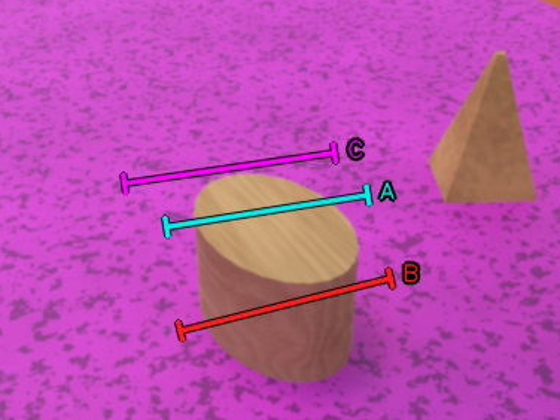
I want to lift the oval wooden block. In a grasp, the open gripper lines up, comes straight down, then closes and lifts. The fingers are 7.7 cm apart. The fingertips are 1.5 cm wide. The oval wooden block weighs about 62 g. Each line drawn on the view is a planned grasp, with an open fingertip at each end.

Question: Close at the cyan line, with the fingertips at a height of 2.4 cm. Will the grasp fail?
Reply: Yes.
